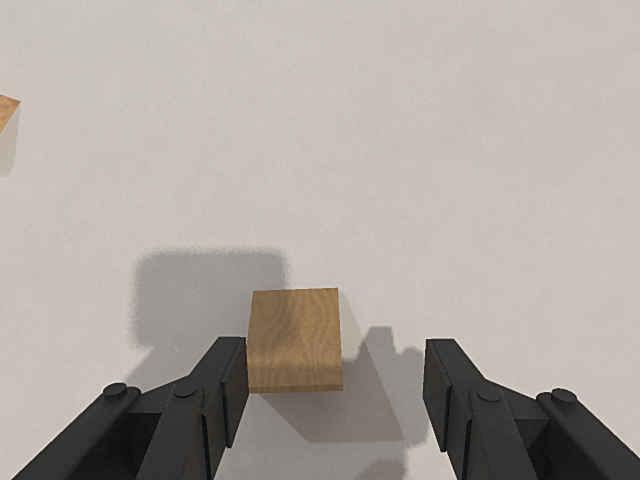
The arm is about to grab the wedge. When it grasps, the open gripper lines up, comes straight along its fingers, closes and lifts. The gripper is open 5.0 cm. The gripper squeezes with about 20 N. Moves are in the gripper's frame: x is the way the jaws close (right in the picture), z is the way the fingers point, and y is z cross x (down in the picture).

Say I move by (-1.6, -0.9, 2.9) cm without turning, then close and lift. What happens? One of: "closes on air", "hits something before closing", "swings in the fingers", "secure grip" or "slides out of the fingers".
closes on air

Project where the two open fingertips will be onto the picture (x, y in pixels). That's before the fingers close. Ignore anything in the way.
(218, 297) and (361, 297)

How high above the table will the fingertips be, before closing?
2.0 cm

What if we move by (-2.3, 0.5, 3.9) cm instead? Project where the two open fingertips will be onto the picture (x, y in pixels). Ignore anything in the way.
(208, 321) and (339, 322)

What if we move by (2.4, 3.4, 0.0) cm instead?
(330, 467) and (496, 471)
